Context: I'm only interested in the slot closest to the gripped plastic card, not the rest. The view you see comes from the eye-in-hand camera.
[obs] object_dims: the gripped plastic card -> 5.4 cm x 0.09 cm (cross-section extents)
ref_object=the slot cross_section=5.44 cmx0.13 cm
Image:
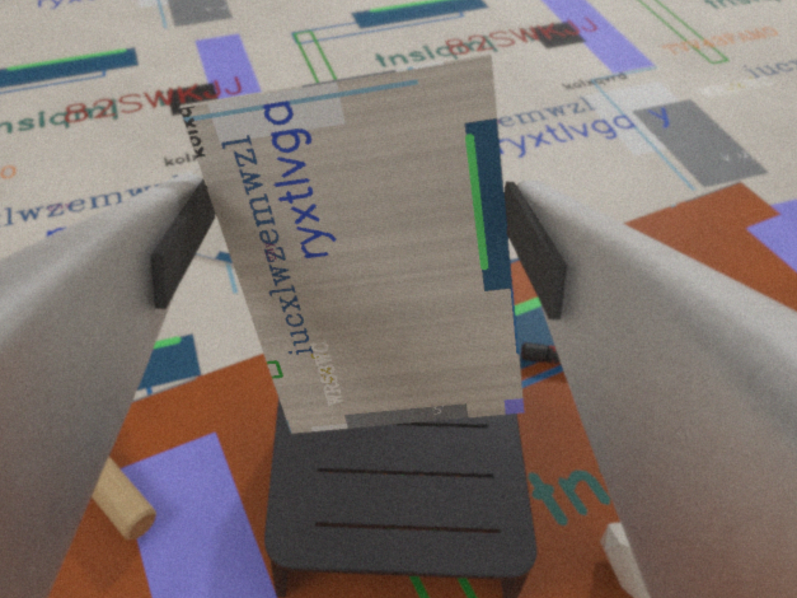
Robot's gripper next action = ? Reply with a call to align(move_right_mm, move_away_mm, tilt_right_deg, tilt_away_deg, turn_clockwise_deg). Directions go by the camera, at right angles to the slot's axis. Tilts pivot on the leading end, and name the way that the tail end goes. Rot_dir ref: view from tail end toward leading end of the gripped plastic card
align(4.1, 4.1, 13, -9, 0)
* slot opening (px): (407, 527)
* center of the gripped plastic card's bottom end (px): (404, 422)
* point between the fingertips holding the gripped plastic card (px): (357, 199)
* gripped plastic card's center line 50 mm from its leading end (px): (367, 250)
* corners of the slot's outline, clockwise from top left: (318, 522), (496, 528), (496, 533), (318, 526)
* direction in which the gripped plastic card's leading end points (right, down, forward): [0.20, 0.81, 0.55]
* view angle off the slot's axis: 24°
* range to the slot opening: 24.2 cm
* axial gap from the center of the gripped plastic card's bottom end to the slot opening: 65.1 mm
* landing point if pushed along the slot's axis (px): (391, 538)
